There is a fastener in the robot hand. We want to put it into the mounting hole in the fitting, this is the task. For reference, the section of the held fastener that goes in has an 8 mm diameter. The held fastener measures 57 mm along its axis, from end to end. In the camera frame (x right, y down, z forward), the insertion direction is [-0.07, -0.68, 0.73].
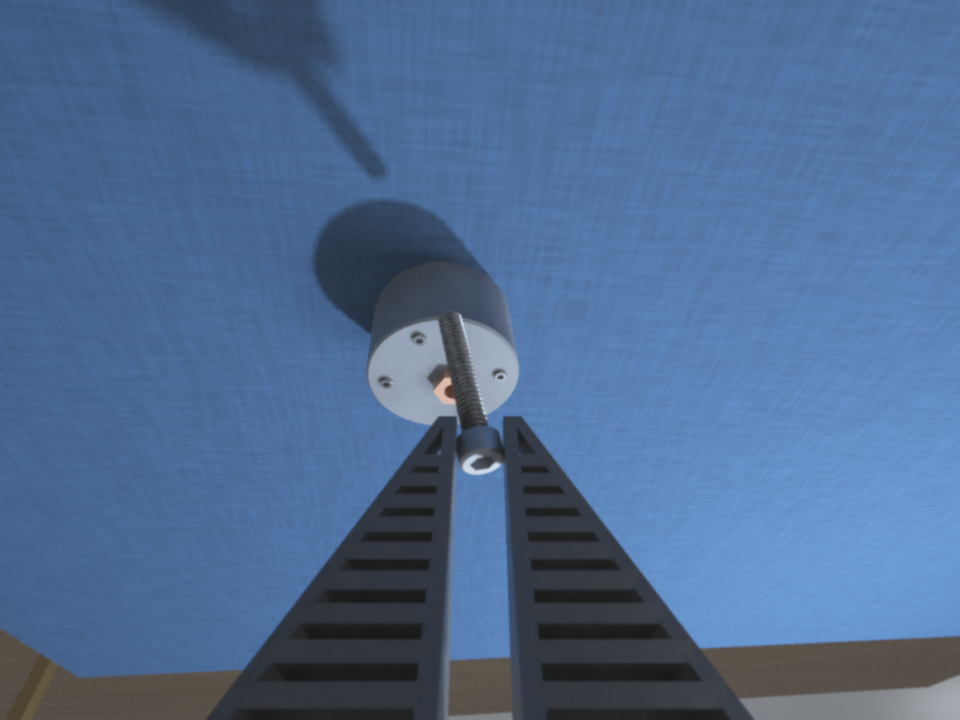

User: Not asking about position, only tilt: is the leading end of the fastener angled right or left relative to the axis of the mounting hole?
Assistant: left
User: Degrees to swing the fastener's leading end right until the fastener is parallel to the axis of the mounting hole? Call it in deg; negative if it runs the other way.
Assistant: 8
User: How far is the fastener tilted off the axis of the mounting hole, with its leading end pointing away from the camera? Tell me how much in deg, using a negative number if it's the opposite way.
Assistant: -5
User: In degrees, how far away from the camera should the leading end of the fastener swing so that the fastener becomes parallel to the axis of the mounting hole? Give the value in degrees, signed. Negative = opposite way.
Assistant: 5
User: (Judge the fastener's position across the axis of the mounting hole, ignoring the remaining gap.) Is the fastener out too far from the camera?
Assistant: No
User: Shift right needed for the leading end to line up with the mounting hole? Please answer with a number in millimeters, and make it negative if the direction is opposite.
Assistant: 1.0
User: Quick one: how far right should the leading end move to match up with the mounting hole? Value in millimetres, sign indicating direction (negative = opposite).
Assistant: 1.0
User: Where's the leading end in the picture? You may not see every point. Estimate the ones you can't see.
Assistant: (449, 318)
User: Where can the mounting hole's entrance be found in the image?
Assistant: (455, 391)
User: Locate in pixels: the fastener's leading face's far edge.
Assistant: (449, 326)
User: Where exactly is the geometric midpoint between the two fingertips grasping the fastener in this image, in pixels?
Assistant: (479, 423)
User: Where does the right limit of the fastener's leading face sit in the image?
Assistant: (460, 317)
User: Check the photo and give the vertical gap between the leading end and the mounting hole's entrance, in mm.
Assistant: 2.2 mm
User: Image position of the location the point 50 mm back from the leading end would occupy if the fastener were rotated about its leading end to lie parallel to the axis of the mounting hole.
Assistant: (453, 436)
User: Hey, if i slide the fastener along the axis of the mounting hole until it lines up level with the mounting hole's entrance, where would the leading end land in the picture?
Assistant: (449, 314)
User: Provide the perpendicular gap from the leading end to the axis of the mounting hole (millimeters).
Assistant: 38.2 mm
